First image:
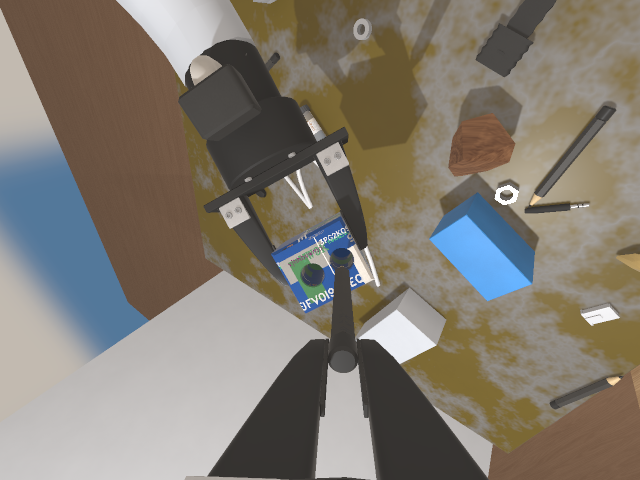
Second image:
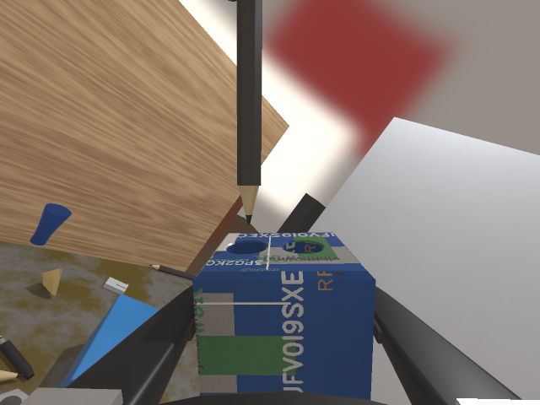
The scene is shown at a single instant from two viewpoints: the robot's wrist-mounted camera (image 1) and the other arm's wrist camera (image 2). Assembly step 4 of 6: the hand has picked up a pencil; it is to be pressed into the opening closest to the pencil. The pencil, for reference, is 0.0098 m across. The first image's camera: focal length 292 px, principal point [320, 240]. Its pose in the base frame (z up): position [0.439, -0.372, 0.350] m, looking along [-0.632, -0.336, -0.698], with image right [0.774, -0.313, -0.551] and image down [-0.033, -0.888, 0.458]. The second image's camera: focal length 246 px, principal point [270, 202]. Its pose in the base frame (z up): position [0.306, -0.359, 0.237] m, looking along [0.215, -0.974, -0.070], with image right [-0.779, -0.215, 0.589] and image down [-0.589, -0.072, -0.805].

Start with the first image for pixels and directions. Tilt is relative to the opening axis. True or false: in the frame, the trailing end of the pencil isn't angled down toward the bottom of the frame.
False
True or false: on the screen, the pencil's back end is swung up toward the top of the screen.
False
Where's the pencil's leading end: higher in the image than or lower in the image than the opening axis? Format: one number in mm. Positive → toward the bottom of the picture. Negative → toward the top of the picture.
2.1
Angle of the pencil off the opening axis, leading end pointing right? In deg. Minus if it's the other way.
0
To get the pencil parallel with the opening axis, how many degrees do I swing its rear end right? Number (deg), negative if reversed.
0
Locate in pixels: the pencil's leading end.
[341, 266]
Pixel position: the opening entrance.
[341, 259]
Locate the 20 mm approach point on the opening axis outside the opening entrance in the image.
[342, 267]
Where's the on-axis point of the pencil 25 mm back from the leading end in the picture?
[341, 279]
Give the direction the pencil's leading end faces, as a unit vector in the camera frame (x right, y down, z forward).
[0.07, -0.21, 0.98]
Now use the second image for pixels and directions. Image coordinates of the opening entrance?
[246, 246]
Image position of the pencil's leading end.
[248, 224]
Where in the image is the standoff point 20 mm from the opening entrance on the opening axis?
[244, 198]
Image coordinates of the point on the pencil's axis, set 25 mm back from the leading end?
[249, 162]
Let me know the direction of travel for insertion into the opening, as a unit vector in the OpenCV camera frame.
[0.02, 0.99, 0.14]
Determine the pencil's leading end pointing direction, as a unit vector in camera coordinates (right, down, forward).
[-0.01, 1.00, 0.10]
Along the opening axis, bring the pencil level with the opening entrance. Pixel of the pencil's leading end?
[249, 245]
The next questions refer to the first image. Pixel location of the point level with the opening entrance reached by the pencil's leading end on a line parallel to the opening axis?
[341, 262]
